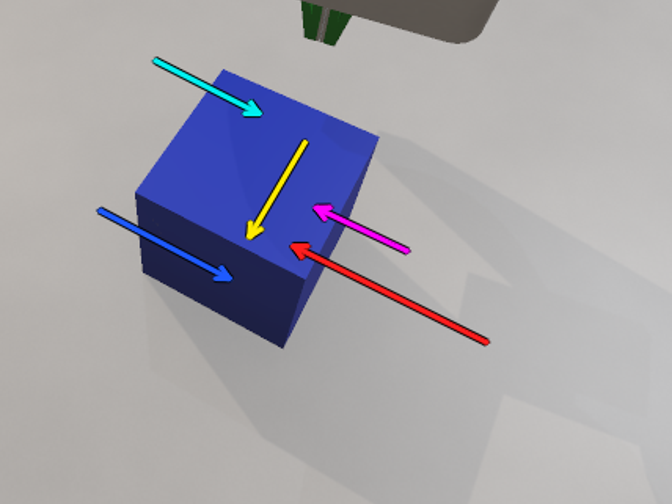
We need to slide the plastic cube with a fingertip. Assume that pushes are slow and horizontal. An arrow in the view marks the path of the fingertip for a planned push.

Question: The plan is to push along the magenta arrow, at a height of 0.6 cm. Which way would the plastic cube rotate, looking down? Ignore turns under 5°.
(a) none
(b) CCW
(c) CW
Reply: b

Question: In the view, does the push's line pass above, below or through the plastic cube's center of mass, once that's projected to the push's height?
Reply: Above it

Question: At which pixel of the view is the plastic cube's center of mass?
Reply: (253, 209)

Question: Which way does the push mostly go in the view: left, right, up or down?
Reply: left
